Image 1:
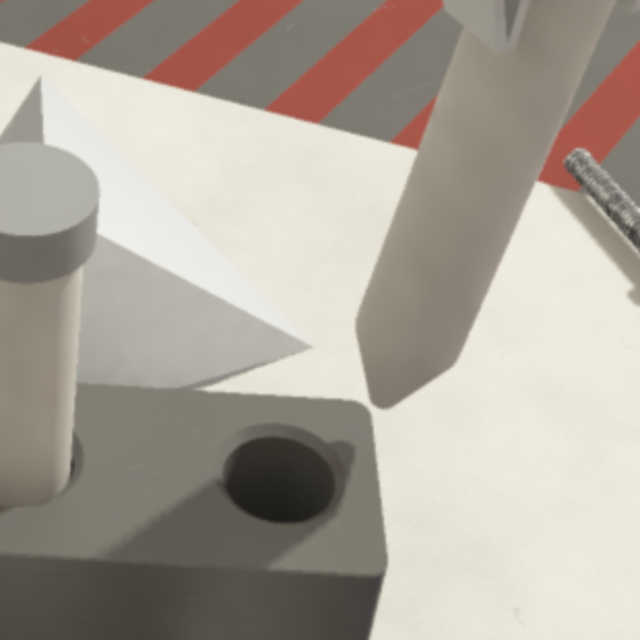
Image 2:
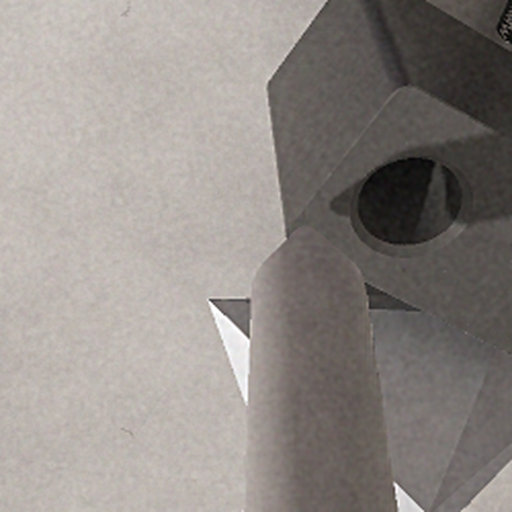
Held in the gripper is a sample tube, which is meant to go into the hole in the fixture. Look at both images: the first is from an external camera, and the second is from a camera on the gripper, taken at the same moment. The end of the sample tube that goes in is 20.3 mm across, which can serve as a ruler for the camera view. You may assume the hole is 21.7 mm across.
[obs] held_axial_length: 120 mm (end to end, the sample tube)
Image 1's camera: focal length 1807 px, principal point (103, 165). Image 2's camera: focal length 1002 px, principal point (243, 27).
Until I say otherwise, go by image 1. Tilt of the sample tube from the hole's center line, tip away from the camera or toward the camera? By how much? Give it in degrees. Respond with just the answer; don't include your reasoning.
1° away
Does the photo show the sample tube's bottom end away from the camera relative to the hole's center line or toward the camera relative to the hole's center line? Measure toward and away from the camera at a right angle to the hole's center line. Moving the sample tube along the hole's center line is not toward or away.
away
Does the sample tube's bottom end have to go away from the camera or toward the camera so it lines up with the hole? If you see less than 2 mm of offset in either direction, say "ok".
toward
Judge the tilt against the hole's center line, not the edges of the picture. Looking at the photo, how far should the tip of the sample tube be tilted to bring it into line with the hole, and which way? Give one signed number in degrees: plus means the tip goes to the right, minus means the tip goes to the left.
7°
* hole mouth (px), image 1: (279, 472)
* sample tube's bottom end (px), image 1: (381, 399)
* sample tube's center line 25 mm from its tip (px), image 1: (417, 310)
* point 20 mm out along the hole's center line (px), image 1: (292, 399)
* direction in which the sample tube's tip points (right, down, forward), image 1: [-0.16, 0.74, 0.66]
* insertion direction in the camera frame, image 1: [-0.05, 0.77, 0.63]
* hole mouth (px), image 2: (411, 207)
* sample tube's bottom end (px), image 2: (305, 237)
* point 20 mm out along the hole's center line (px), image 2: (432, 271)
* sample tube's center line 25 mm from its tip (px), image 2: (309, 316)
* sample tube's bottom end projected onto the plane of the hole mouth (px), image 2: (301, 209)
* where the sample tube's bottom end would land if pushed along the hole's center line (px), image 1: (374, 432)
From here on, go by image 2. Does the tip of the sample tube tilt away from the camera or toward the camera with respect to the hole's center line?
away
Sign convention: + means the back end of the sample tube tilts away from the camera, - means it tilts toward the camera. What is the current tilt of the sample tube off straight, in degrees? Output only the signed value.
-6
